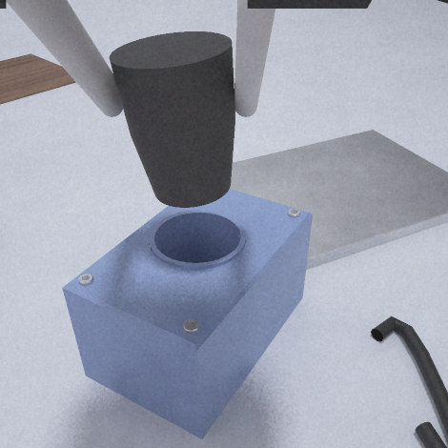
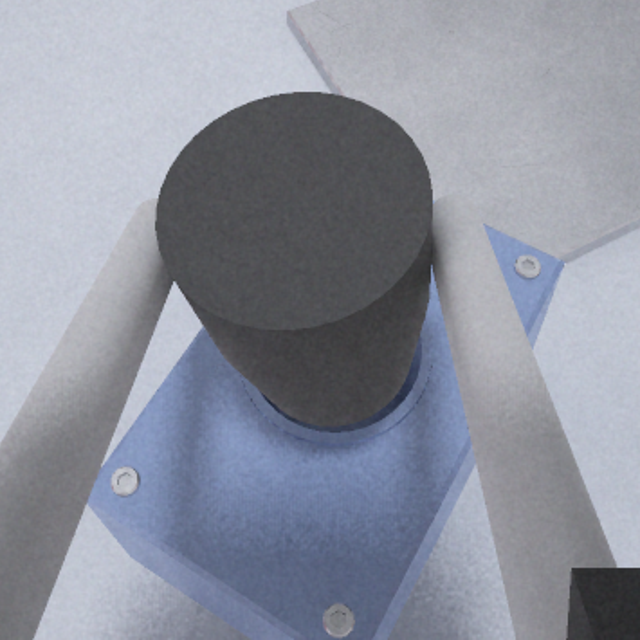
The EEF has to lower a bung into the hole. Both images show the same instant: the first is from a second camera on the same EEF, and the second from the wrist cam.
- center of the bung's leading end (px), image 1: (192, 187)
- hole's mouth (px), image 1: (197, 236)
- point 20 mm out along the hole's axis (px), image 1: (195, 186)
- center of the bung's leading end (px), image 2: (332, 349)
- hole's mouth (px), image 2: (334, 347)
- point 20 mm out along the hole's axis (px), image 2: (332, 295)
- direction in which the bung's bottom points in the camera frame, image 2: [0.13, 0.57, 0.81]
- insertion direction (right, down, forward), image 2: [0.04, 0.57, 0.82]
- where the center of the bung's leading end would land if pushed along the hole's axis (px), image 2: (335, 413)
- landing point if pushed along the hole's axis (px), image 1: (196, 256)
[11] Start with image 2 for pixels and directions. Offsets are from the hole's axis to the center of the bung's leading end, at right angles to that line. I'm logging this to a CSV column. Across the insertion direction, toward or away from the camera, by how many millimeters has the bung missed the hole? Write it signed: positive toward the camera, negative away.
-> 12.1
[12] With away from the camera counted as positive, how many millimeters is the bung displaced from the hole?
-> -12.1 mm
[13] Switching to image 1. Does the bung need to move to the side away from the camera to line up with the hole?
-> Yes
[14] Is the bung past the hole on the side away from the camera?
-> No
